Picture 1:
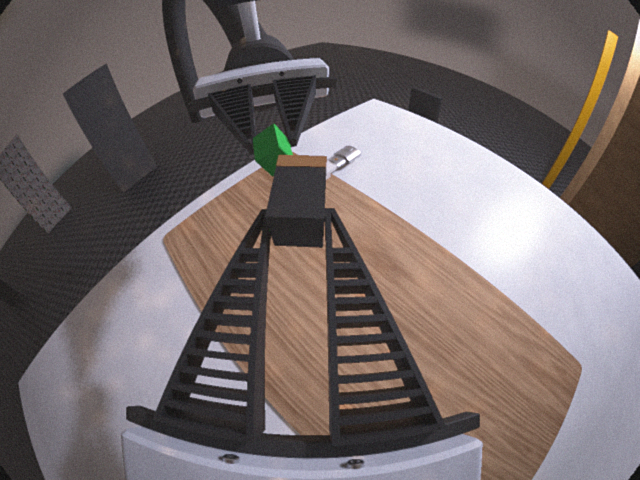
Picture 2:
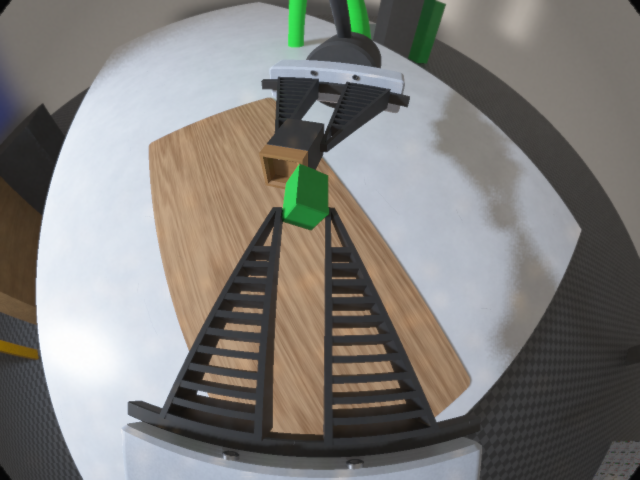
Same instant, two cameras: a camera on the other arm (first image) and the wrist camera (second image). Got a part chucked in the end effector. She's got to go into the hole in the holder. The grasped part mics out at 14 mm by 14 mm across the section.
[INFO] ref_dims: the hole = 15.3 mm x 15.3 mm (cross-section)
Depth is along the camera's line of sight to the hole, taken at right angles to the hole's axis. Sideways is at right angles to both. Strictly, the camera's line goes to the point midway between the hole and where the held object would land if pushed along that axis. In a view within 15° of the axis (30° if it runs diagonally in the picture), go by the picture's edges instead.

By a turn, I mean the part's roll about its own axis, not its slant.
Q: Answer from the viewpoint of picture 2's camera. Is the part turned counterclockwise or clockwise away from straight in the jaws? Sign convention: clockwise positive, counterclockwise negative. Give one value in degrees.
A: 29.8

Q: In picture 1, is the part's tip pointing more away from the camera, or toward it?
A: toward
